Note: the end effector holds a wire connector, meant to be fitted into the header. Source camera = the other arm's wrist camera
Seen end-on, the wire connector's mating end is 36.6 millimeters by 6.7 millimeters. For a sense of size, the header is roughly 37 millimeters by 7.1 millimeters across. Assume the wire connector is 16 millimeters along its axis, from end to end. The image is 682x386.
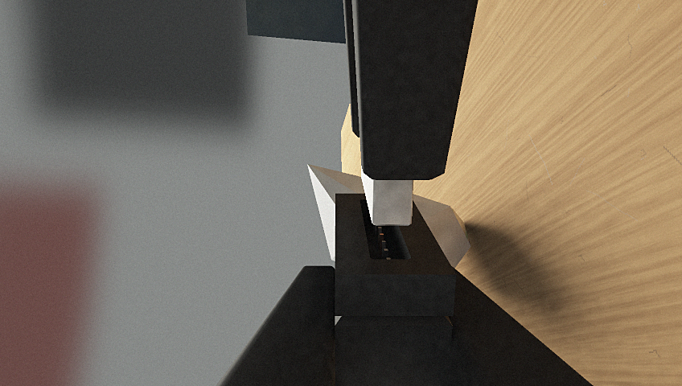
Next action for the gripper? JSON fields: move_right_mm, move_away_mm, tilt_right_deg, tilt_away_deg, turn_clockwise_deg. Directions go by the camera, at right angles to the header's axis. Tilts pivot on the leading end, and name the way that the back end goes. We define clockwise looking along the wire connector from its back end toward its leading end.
{"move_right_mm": 0.0, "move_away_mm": 0.0, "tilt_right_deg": 0, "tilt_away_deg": 0, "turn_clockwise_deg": 0}
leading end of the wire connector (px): (381,196)
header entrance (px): (380,223)
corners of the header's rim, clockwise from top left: (359,199), (388,199), (411,259), (370,259)
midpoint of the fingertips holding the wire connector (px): (385,151)
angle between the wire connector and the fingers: 0°
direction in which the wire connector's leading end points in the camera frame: [0.00, 0.96, 0.27]
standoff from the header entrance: 0.006 m
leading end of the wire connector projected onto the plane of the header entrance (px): (380,223)
